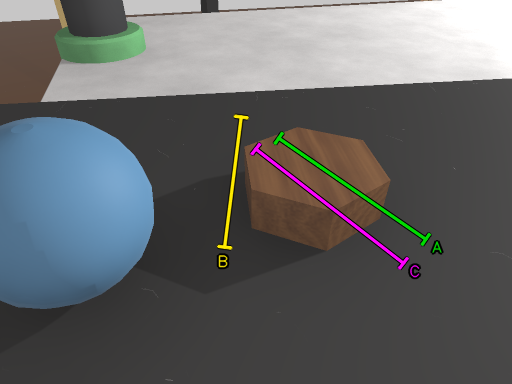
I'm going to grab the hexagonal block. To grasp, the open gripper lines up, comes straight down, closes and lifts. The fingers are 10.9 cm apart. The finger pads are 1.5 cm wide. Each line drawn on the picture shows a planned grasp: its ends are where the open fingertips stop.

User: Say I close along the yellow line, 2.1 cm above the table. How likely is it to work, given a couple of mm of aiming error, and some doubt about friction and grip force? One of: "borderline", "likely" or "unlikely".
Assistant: unlikely

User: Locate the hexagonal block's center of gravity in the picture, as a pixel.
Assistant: (310, 181)
